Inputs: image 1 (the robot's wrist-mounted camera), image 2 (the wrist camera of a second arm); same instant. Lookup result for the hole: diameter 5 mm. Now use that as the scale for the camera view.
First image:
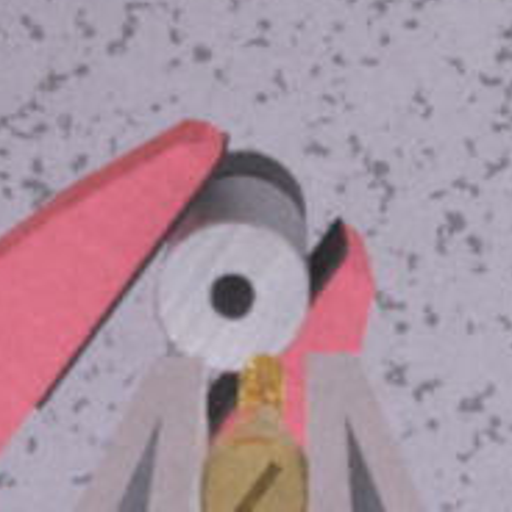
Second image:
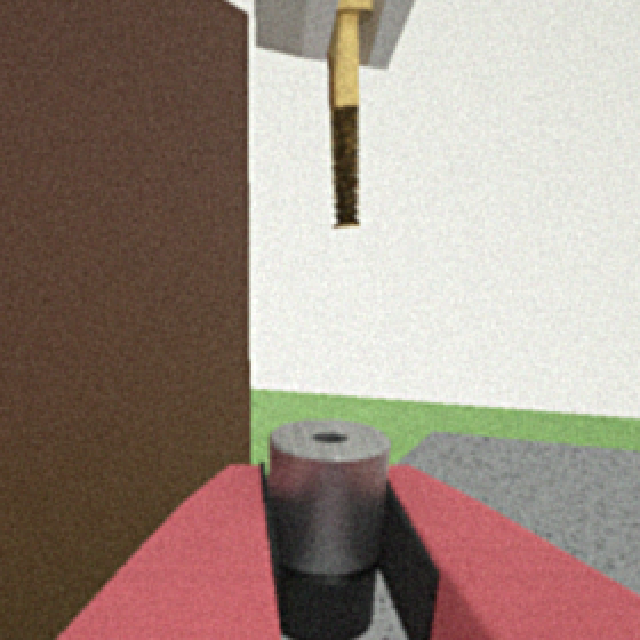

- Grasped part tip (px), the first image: [263, 374]
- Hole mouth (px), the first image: [231, 296]
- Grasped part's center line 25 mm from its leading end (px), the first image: [255, 481]
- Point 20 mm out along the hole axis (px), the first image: [222, 374]
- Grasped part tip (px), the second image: [346, 227]
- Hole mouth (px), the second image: [329, 436]
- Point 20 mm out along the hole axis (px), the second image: [338, 291]
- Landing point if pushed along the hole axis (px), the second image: [333, 425]
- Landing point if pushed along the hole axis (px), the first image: [268, 267]
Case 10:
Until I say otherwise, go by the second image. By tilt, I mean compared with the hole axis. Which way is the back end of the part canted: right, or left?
It's canted left.
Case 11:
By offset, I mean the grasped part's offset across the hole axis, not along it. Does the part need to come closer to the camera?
Yes.
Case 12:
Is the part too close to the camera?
No.
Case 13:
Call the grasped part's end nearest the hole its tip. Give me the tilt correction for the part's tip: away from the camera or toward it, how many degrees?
Away from the camera, 5°
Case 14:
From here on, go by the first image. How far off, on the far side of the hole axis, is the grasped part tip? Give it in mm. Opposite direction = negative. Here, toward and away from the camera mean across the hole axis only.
-3.6
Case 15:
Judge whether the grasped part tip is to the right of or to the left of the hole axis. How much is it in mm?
Right, 3.8 mm
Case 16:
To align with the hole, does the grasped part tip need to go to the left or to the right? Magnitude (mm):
Left, 3.8 mm
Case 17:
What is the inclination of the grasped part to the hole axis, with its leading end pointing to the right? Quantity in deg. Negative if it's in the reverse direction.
1
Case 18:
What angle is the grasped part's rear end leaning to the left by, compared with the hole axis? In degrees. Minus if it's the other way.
1
